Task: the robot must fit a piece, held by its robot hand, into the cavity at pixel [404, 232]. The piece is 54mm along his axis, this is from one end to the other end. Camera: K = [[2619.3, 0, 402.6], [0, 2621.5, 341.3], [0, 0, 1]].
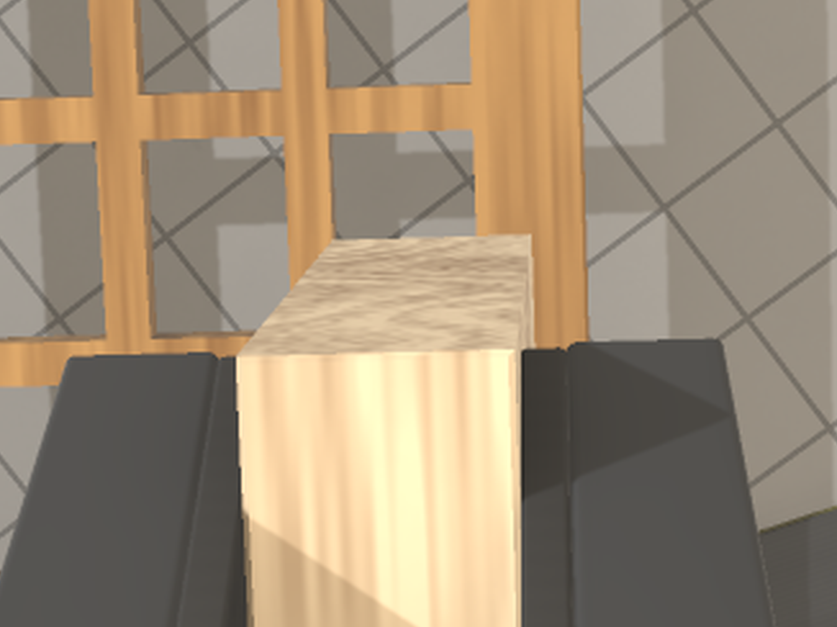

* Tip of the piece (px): [436, 376]
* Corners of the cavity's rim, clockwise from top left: [328, 134], [472, 129], [479, 330], [336, 334]
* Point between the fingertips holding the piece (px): [399, 448]
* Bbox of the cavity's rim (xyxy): [328, 129, 479, 334]
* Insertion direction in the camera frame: [0.06, -0.15, 0.99]
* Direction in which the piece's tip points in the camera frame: [0.06, -0.15, 0.99]
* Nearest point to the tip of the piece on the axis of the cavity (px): [334, 354]
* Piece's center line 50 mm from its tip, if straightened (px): [390, 530]
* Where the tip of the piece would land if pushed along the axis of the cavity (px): [475, 247]
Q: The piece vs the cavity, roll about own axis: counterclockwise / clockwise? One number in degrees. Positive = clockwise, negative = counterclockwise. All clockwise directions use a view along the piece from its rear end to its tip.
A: 0
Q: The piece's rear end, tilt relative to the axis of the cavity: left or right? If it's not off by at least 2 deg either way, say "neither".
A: neither
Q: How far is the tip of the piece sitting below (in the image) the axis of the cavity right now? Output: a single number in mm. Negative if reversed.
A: +1.5
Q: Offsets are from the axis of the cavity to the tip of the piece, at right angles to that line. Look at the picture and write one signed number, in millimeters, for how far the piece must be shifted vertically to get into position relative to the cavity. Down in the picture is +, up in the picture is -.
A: -1.5 mm
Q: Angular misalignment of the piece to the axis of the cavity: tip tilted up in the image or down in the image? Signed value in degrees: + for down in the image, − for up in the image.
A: 0
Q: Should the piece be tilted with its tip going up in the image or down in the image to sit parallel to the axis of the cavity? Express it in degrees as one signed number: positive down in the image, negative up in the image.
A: 0
